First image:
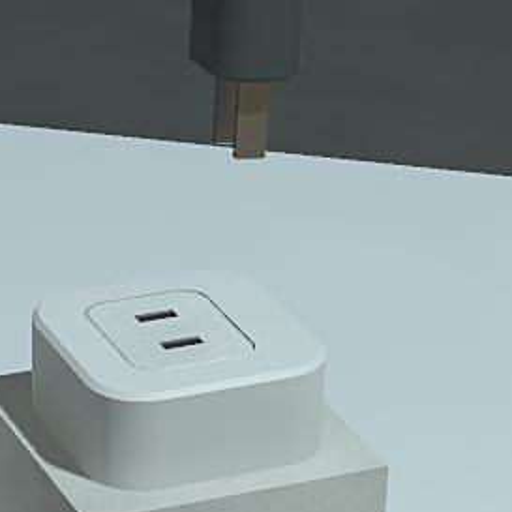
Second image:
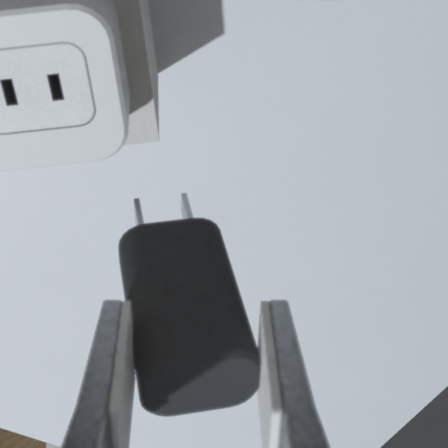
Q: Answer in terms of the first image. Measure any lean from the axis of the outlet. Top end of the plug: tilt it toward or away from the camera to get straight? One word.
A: toward
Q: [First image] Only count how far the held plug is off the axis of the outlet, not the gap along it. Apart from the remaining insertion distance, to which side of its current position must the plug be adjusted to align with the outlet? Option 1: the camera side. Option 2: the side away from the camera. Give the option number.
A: 1
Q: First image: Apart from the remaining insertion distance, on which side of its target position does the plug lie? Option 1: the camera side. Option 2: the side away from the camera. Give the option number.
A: 2
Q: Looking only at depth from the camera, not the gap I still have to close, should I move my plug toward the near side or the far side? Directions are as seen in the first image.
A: Toward the near side.
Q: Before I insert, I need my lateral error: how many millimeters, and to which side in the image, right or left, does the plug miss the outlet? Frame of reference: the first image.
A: 12.7 mm, right
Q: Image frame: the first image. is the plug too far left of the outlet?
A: no
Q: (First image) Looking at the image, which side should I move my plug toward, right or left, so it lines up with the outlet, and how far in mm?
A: Left, 12.7 mm
